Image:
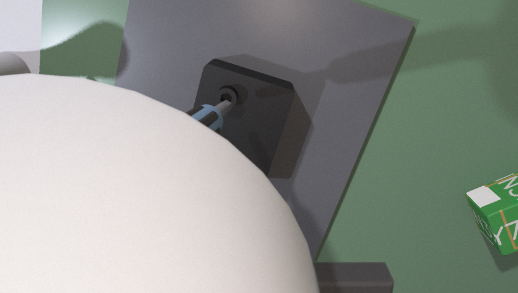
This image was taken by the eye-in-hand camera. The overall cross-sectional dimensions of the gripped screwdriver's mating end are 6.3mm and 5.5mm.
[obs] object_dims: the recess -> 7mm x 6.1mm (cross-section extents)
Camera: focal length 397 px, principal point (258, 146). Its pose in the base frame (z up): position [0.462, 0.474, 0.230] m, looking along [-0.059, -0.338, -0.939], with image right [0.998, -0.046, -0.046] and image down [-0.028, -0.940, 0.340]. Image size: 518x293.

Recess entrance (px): (226, 98)
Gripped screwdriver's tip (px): (226, 105)
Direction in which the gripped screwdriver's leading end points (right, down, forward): [0.15, -0.27, 0.95]
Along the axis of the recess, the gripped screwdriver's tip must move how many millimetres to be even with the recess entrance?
Unclear when looking along the axis: roughly 9 to 33 mm. A side view would help.
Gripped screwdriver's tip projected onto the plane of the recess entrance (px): (229, 99)
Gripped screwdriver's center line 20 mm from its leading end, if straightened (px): (221, 115)
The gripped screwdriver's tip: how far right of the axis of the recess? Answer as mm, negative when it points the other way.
2.0
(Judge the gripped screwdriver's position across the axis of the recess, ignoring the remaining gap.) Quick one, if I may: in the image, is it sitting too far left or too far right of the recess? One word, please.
right
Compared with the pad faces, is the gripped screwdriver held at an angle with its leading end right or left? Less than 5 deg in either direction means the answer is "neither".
Right
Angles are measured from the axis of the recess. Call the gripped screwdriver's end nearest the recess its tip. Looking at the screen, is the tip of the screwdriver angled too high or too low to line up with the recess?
Too low
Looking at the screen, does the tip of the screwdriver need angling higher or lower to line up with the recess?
Higher
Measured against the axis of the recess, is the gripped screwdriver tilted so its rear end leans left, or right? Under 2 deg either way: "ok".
Left
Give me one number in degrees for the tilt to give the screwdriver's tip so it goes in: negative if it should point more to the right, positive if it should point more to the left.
+5.8°
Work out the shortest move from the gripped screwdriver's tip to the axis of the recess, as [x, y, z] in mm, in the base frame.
[-2.0, 0.6, 0.0]
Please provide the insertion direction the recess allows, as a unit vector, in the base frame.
[0.00, 0.00, -1.00]
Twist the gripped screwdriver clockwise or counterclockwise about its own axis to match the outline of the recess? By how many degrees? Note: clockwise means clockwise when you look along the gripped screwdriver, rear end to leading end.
16.9 deg clockwise
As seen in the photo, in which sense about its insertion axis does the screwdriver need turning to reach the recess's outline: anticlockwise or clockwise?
clockwise
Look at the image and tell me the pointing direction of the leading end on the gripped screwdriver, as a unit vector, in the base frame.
[0.10, -0.07, -0.99]
